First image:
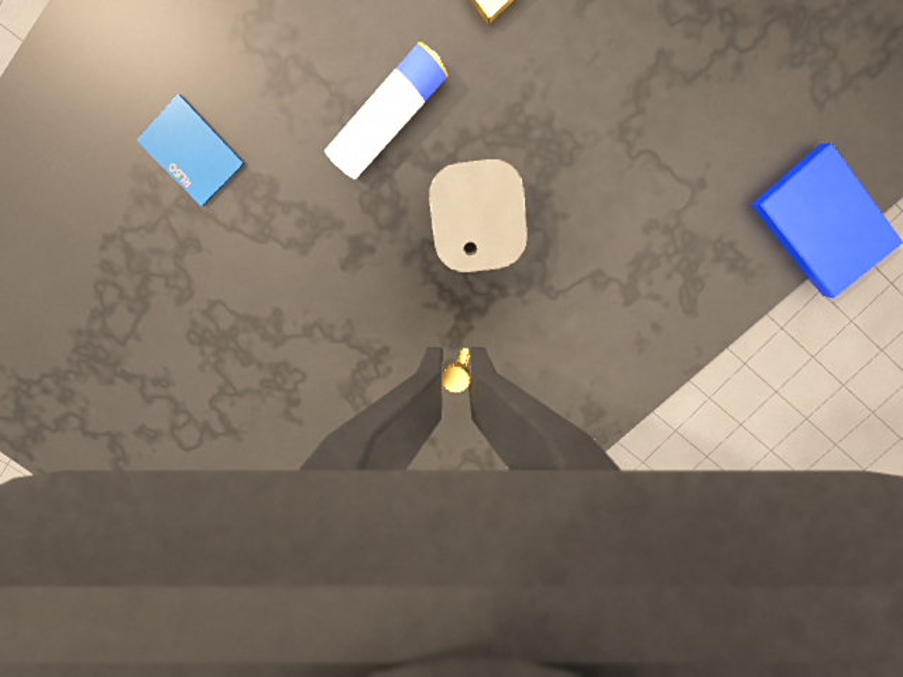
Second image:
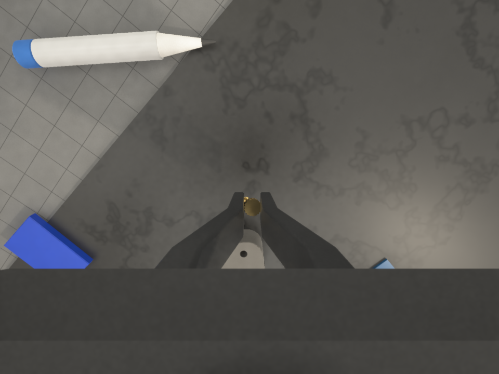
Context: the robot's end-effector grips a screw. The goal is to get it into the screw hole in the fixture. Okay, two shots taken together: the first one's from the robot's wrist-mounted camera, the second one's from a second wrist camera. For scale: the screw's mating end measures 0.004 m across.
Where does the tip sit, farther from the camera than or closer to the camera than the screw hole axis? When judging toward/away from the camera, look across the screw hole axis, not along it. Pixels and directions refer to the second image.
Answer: closer
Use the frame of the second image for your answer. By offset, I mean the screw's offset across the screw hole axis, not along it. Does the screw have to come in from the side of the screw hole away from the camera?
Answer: No
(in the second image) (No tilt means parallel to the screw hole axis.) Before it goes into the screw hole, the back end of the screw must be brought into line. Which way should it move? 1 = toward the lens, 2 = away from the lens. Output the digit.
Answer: 2
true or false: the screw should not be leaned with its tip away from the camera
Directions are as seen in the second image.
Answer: true
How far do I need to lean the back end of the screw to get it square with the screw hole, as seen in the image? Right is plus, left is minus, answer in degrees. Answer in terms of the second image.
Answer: -10.2°
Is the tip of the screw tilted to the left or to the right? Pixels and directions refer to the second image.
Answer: The tip is tilted to the left.
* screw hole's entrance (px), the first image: (470, 248)
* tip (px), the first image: (465, 353)
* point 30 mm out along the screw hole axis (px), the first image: (474, 258)
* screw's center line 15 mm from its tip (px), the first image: (458, 370)
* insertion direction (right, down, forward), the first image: [0.00, -0.27, 0.96]
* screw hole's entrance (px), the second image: (243, 254)
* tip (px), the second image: (246, 199)
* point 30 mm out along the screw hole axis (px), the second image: (242, 280)
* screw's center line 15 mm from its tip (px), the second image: (250, 205)
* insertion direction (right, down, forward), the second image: [0.00, -0.27, 0.96]
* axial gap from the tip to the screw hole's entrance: 3.3 mm
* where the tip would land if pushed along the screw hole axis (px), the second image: (246, 198)
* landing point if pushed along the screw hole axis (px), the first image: (464, 350)
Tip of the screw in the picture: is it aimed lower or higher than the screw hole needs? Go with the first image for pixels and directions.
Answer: higher
